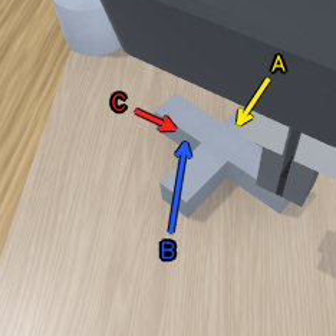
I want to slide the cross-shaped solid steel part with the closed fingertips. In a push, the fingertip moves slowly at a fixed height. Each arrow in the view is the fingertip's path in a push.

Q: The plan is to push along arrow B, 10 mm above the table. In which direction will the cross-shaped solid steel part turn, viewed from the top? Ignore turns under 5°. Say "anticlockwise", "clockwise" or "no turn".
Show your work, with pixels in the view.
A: The push goes from [171, 231] to [185, 144].
In the view, it goes mostly up.
The center of mass is at [224, 150].
The push's line passes left of the center of mass.
Pushing up, left of the center of mass, turns it clockwise.
Answer: clockwise
